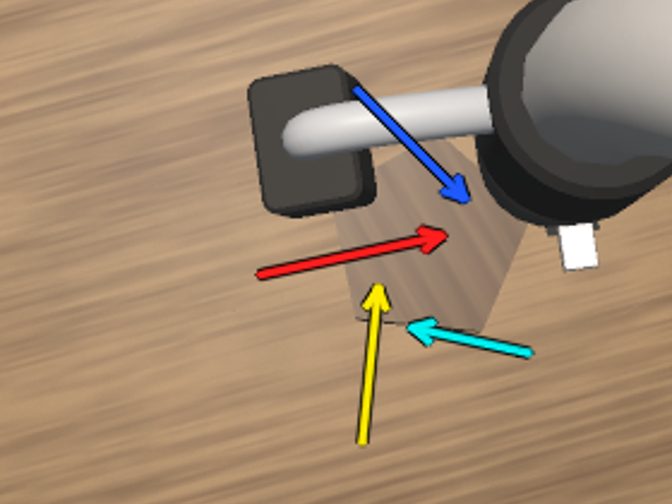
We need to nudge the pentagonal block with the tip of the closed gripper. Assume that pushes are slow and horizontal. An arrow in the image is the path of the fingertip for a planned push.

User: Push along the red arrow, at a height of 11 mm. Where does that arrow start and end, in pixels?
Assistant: From [260, 274] to [442, 236]

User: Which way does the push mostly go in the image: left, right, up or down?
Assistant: right

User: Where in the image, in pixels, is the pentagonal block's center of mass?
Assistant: [426, 240]

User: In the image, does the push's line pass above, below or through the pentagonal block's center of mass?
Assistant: Through it

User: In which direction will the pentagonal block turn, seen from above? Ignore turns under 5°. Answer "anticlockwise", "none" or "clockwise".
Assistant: none
